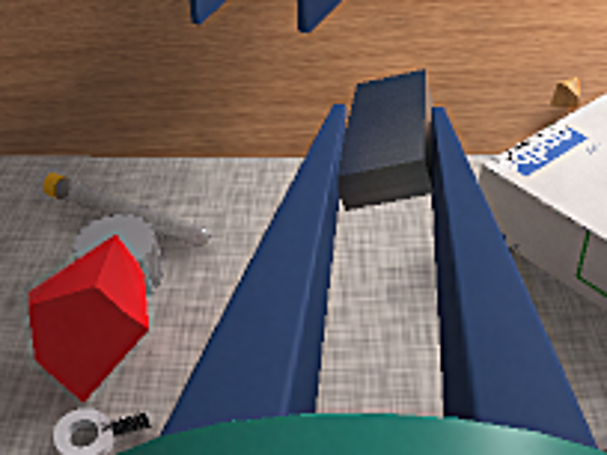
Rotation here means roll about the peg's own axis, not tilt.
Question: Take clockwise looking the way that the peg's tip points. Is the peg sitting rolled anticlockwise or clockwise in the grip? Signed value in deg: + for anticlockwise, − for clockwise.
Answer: +15.8
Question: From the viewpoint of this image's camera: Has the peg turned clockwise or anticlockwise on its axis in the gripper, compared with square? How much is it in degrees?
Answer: 15.8° anticlockwise
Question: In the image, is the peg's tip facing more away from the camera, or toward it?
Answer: away
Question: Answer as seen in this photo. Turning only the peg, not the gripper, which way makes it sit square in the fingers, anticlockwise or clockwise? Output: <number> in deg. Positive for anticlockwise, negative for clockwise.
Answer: -15.8
